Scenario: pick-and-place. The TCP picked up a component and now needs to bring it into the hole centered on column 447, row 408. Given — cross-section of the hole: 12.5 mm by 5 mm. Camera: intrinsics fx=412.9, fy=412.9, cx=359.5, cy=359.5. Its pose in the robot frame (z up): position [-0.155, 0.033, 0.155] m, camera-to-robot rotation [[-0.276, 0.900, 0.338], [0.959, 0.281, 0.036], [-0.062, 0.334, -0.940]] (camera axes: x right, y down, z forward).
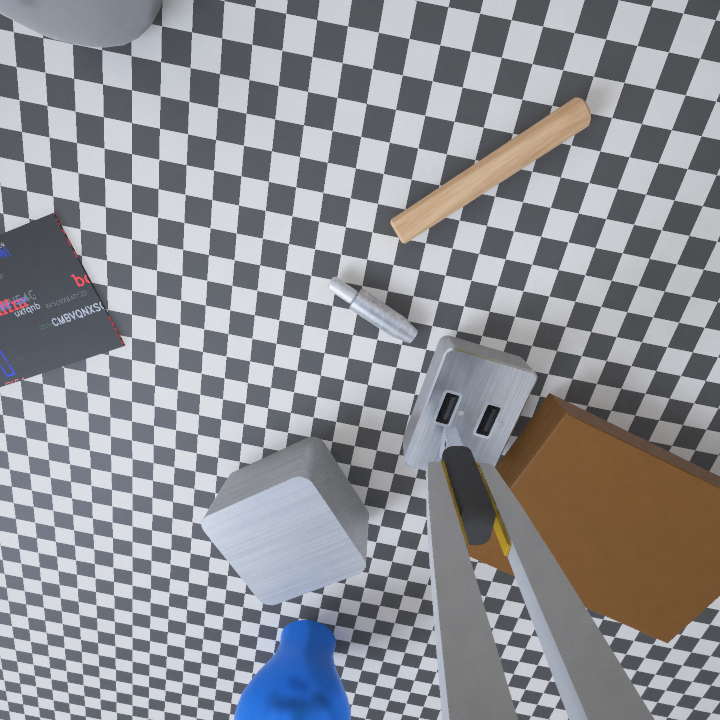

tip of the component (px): (447, 441)
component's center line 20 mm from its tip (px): (460, 479)
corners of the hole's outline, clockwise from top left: (446, 392), (459, 395), (447, 424), (435, 421)
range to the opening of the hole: 15.7 cm
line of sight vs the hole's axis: 27 degrees
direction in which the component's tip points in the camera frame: [-0.01, -0.43, 0.90]
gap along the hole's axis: 9 mm
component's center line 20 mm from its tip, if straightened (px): (456, 474)
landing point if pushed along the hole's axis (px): (444, 428)
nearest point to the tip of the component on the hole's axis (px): (450, 420)
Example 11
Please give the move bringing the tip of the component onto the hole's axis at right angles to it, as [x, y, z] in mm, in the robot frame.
[-8.0, -1.7, 0.0]
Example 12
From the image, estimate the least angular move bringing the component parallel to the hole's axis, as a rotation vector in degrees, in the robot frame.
[6, -4, 0]
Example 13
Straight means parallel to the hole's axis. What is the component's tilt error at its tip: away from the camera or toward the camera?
The tip is off by 7° toward the camera.
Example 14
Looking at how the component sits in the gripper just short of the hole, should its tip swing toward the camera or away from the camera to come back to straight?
Its tip should swing 7° away from the camera.
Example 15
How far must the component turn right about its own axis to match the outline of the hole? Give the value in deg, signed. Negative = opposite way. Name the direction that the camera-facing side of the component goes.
13
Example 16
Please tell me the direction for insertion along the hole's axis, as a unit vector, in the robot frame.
[0.00, 0.00, -1.00]
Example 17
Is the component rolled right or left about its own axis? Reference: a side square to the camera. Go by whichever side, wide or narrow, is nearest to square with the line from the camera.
right
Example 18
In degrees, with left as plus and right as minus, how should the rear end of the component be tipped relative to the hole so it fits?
+2°
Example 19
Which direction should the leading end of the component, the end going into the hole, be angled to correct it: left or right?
right
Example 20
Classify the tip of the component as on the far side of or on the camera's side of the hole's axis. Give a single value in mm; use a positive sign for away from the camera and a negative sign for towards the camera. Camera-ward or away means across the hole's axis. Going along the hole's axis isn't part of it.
8
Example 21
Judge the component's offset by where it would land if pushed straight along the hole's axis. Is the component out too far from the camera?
Yes
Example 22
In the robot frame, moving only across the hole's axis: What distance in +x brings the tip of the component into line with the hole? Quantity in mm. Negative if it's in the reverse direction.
-8
